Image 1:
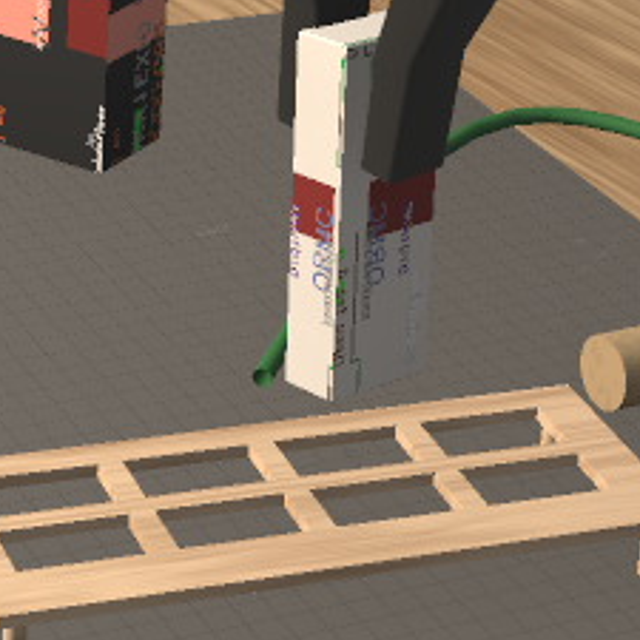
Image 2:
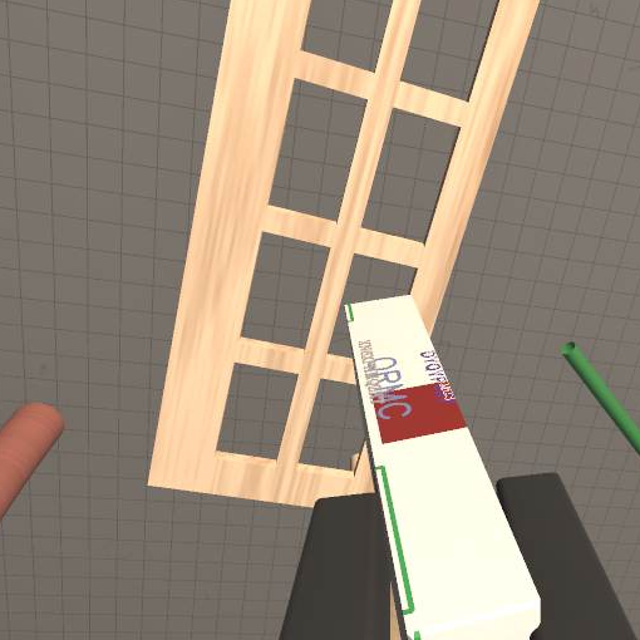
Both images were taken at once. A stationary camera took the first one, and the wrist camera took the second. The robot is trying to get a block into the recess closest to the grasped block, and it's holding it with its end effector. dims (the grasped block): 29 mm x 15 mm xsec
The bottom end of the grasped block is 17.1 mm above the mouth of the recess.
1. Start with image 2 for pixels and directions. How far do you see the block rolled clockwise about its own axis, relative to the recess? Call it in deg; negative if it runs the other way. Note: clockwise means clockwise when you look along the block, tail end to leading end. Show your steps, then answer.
Across its leading end, its midline runs from (354, 359) to (414, 349)
Matched to the recess, that would run from (355, 349) to (413, 358)
So it's rolled about 21° counterclockwise
Final answer: -21
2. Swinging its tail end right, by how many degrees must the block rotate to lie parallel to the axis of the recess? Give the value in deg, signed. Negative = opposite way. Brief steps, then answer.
Leading end at (384, 354)
50 mm back along its center line: (427, 508)
If it were straight, that would be at (399, 505)
The difference has a component of 28.0 px right
At about 6.22 px/mm, that's 28.0 / 6.22 = 4.5 mm
Its tail end leans asin(4.5 / 50) = 5° that way, so its leading end points left
Final answer: -5
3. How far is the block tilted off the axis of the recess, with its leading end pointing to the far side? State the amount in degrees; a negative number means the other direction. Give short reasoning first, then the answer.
If it were straight, the block would be seen about 29° from end-on
It's seen about 31° from end-on
Its tail end leans 31 - 29 = 2° to the far side, so its leading end points to the near side
Final answer: -2
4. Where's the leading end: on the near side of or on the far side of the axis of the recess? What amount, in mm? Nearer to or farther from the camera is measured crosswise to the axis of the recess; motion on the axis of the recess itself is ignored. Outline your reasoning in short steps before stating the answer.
Image 2: leading end at (384, 354), recess at (370, 314)
Image 1: leading end at (355, 377), recess at (348, 450)
Let g be the gap along the axis, d the offset away from image 2's camera, and s the offset to the right in image 2
s ≈ 2.6 mm
In image 2 it looks 9.5 mm out along the axis: 0.43 g + 0.9 d - 0.02 s = 9.5
In image 1 it looks 16.6 mm out along the axis: 0.87 g + 0.34 d + 0.36 s = 16.6
Solving: g = 17.0 mm, d = 2.5 mm
Final answer: far side, 2.5 mm
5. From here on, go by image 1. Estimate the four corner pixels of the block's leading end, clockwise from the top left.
(288, 382), (378, 352), (421, 371), (331, 402)
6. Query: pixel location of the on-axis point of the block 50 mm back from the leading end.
(364, 167)
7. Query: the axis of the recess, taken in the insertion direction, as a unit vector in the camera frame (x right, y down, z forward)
[-0.06, 0.89, 0.45]
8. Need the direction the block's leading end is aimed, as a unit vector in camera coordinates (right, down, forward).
[-0.02, 0.93, 0.37]
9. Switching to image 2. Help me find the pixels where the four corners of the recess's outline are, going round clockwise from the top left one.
(353, 252), (418, 268), (386, 371), (325, 359)
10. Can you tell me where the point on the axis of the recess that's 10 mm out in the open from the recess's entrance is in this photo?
(372, 332)
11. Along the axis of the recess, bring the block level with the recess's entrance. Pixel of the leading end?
(381, 322)
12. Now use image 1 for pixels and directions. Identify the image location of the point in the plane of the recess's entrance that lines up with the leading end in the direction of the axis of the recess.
(349, 443)
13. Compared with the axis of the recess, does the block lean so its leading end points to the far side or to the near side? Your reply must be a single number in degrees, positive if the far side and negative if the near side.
-5
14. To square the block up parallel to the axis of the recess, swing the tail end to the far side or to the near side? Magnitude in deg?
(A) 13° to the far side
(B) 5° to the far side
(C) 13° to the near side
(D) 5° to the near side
D
